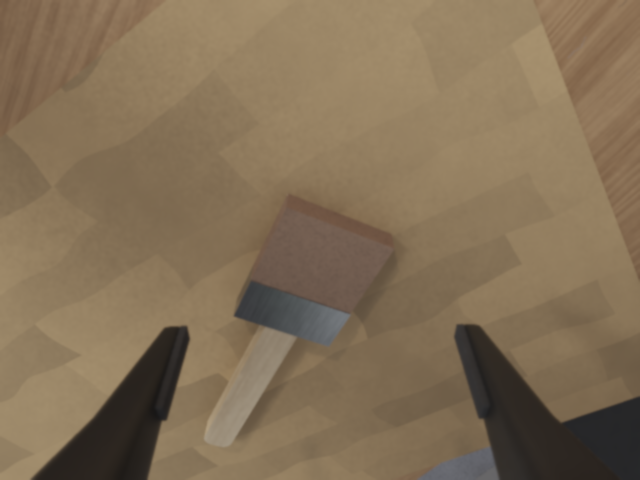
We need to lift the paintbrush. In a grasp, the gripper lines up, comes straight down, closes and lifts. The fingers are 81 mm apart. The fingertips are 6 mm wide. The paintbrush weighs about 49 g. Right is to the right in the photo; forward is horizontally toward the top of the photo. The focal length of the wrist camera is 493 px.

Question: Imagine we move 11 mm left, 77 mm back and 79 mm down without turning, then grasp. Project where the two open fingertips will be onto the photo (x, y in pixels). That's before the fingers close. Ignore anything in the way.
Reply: [222, 324] and [376, 323]

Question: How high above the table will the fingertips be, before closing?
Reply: 9 mm

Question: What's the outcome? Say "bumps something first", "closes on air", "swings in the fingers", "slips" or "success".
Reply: success

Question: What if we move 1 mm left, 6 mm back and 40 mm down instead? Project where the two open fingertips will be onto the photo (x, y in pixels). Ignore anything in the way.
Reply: [212, 265] and [426, 264]

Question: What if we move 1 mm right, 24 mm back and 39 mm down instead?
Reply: [221, 301] and [425, 300]
